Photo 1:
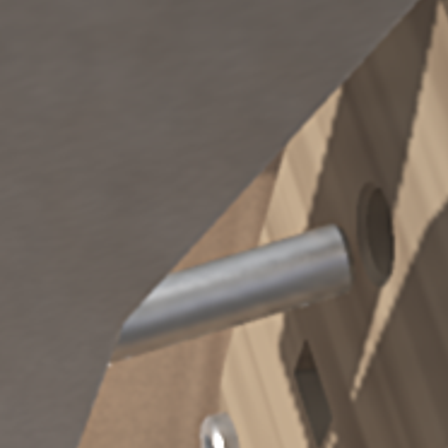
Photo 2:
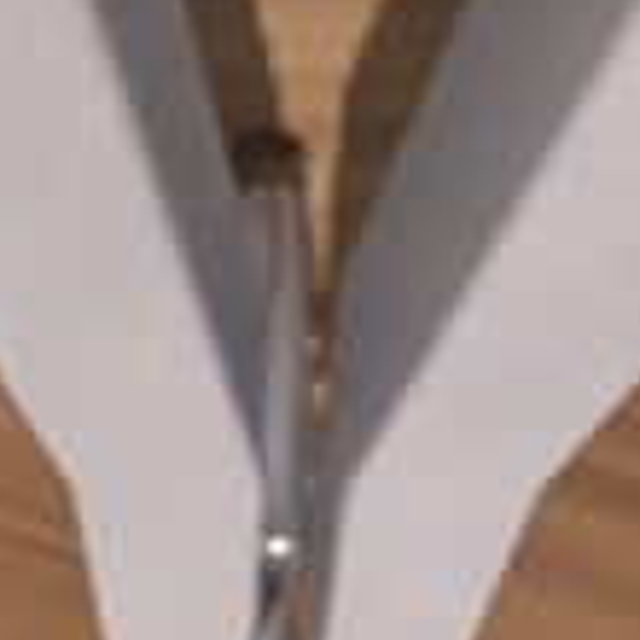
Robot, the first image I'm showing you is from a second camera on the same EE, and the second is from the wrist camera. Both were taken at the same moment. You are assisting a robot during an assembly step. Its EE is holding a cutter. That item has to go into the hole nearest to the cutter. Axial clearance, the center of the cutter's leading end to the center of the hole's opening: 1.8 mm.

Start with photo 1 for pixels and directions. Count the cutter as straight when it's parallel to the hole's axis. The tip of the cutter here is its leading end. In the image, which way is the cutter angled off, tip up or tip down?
Tip up
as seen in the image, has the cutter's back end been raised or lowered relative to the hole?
it's been lowered.
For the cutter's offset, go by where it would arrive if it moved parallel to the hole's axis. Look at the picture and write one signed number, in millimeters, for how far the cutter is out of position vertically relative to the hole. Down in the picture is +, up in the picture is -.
+1.0 mm
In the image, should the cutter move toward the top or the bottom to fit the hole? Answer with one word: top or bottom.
top
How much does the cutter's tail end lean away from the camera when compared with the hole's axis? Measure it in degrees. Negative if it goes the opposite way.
7
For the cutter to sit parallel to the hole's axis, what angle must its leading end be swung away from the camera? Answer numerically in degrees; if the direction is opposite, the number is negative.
7
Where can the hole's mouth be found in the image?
(375,235)
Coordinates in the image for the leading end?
(346,256)
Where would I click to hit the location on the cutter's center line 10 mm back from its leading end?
(196,302)
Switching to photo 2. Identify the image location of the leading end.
(272,197)
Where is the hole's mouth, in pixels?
(265,165)
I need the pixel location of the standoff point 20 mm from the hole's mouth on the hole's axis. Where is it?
(269,425)
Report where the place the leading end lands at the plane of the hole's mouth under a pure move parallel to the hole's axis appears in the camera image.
(272,175)
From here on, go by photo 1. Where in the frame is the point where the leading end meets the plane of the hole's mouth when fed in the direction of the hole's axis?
(374,250)
